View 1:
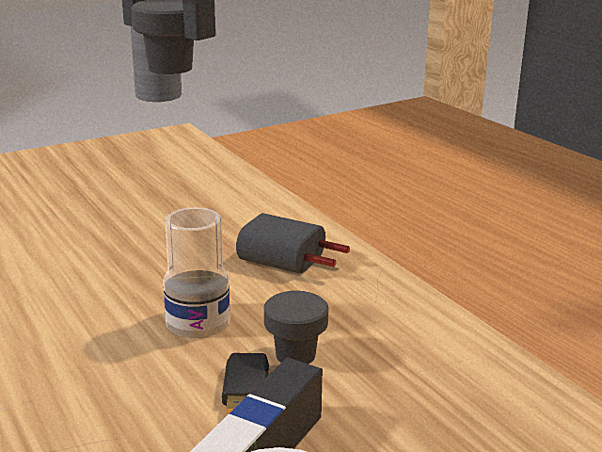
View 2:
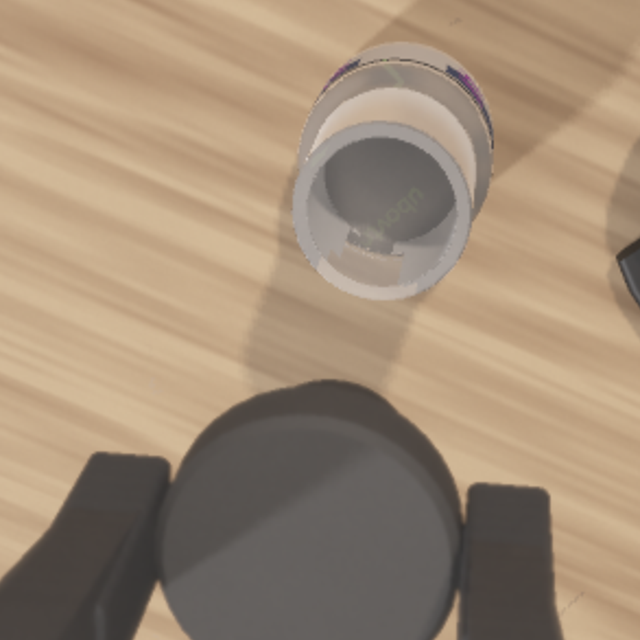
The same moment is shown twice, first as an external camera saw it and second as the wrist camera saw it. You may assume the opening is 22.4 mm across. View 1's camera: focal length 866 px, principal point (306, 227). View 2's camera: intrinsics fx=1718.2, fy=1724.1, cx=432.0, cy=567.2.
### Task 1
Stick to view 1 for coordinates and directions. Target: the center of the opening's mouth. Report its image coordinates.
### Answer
(193, 218)

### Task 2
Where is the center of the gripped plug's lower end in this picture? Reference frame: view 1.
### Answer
(170, 68)

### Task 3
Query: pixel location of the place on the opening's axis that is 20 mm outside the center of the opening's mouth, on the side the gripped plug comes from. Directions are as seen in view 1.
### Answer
(191, 179)

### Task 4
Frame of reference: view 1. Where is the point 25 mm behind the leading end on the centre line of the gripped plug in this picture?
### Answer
(167, 10)

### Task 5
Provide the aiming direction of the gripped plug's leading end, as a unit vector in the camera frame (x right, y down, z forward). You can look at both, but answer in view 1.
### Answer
[-0.01, 0.91, 0.42]

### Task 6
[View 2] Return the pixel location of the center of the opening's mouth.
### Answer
(381, 213)

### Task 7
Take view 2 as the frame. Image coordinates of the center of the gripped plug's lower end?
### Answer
(332, 459)

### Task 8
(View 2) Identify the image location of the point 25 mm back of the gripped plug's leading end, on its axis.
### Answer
(309, 553)

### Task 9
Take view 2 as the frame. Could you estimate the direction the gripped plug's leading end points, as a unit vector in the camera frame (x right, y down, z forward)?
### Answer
[0.04, -0.43, 0.90]

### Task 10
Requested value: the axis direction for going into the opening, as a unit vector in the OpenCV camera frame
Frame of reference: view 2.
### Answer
[0.04, -0.43, 0.90]

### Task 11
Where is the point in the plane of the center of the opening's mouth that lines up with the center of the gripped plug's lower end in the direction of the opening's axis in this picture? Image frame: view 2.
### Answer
(377, 275)

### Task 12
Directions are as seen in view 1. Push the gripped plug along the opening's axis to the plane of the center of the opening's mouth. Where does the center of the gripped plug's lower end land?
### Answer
(178, 224)

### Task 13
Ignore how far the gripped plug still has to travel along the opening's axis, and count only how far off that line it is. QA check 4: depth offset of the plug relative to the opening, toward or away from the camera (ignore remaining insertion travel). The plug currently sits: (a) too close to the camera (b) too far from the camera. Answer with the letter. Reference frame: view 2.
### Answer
b

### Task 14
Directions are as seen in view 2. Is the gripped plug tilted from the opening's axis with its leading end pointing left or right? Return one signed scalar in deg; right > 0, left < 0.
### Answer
0.0
